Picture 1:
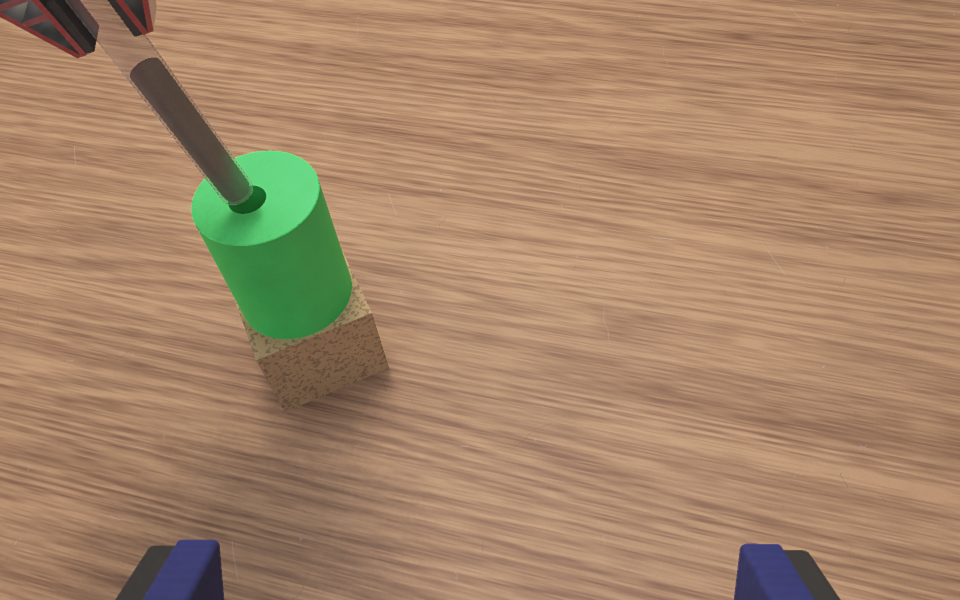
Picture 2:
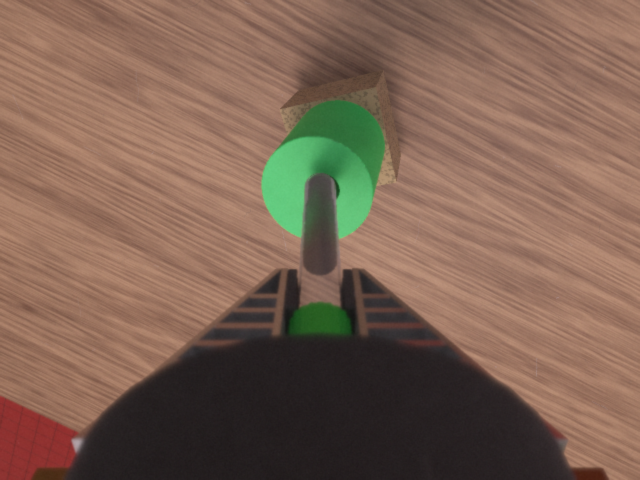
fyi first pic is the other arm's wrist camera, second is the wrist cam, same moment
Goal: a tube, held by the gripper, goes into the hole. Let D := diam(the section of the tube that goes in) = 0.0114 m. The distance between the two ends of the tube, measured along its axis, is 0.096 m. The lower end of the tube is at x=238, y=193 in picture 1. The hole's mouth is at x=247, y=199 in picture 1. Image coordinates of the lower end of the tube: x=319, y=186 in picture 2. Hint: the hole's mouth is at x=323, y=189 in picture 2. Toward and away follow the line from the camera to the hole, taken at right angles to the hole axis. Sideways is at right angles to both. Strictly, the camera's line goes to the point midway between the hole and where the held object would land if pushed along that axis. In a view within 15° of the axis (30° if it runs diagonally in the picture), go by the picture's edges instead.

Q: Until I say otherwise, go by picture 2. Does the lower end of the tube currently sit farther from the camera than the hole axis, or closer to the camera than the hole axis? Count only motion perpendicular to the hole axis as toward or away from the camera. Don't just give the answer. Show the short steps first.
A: Picture 2: tip at x=319, y=186, hole at x=323, y=189
Picture 1: tip at x=238, y=193, hole at x=247, y=199
Let g be the gap along the axis, d the offset away from picture 2's camera, and s the offset to the right in picture 2
s ≈ -1.6 mm
In picture 2 it looks -0.6 mm out along the axis: 0.43 g + 0.9 d + 0.01 s = -0.6
In picture 1 it looks 2.9 mm out along the axis: 0.73 g + 0.52 d + 0.44 s = 2.9
Solving: g = 8.2 mm, d = -4.6 mm
Answer: closer
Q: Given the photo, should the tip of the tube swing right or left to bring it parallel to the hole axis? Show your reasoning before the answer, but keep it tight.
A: Tip at x=319, y=186
50 mm back along its center line: x=319, y=255
If it were straight, that would be at x=287, y=252
The difference has a component of 30.7 px right
At about 3.5 px/mm, that's 30.7 / 3.5 = 8.8 mm
Its tail end leans asin(8.8 / 50) = 10° that way, so its tip points left
Answer: right
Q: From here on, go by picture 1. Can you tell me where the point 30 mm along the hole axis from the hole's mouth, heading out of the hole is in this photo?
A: x=218, y=133
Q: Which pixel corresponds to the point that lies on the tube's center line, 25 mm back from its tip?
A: x=198, y=139
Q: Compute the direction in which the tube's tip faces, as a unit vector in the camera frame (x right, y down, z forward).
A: [0.26, 0.55, 0.79]
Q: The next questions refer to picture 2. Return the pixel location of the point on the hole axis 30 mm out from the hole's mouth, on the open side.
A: x=306, y=224
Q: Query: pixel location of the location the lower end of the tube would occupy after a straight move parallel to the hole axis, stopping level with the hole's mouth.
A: x=323, y=178
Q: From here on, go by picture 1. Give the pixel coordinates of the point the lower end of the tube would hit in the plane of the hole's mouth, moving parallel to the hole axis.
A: x=246, y=209
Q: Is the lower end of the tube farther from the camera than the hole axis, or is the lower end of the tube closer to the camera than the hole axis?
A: closer
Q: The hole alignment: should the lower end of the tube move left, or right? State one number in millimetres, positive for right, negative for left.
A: 1.7
